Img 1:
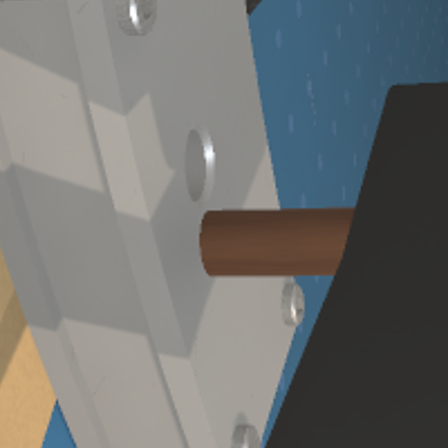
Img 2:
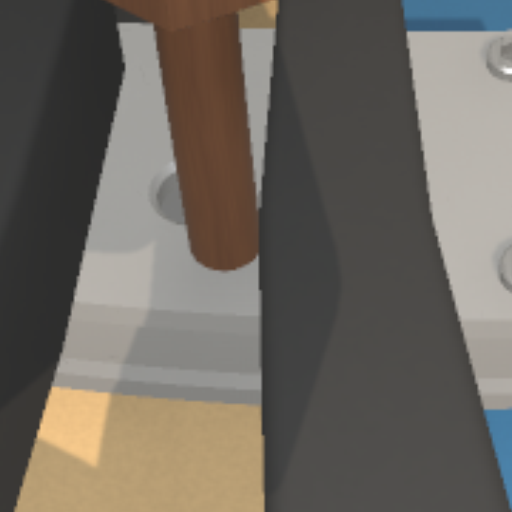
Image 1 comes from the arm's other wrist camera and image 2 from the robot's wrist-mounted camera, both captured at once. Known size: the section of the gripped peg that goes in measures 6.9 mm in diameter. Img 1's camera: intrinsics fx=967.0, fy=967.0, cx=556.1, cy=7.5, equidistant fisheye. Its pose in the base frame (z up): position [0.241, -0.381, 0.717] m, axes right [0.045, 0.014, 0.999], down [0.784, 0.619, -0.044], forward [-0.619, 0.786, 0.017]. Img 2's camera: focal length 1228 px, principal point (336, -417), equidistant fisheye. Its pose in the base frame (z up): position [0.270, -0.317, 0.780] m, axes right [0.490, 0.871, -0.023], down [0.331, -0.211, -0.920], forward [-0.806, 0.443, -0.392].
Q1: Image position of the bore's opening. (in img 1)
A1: (200, 165)
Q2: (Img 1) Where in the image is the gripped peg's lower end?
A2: (210, 243)
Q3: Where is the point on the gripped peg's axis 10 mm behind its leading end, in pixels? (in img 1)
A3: (303, 242)
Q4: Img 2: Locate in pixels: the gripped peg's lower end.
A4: (225, 243)
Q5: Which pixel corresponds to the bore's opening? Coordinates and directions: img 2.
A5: (194, 190)
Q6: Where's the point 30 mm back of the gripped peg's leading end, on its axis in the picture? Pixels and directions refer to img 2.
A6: (195, 19)
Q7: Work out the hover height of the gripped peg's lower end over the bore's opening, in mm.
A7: 2.9 mm
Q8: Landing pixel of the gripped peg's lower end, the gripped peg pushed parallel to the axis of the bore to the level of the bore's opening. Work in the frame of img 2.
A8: (228, 260)
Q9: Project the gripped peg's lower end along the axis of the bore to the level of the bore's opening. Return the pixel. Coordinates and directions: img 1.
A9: (184, 243)
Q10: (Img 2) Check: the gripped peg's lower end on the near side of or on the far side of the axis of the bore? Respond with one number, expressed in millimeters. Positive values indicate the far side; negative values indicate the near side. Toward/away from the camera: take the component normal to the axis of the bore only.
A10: -9.6
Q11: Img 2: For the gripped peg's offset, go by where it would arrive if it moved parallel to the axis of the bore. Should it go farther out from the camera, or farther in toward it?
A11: Farther out from the camera, 9.6 mm.
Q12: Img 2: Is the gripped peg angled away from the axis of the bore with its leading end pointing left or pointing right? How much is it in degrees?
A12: 0°
